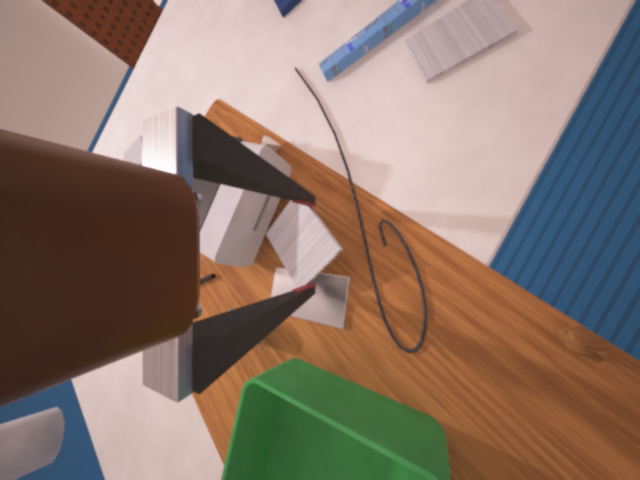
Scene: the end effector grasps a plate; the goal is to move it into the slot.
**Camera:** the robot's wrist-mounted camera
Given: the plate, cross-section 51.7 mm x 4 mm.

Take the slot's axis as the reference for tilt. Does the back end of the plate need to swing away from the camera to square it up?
Yes
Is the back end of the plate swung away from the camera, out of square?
No
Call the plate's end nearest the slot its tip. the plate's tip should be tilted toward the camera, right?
yes
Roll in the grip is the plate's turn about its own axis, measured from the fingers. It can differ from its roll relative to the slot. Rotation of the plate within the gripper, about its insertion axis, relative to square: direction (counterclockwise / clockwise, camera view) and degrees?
clockwise, 3°
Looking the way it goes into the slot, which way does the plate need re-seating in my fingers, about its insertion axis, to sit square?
Counterclockwise
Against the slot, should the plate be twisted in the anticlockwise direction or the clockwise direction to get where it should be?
clockwise
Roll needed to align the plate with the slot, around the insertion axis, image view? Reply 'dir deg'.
cw 14
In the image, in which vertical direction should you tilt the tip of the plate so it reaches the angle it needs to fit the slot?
Down
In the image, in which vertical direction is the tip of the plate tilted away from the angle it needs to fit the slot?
Up
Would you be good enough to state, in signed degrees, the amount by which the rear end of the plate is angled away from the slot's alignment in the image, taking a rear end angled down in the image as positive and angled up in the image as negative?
+29°
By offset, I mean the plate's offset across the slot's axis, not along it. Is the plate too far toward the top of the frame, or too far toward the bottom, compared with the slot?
Too far toward the bottom
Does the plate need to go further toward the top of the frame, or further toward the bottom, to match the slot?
Further toward the top
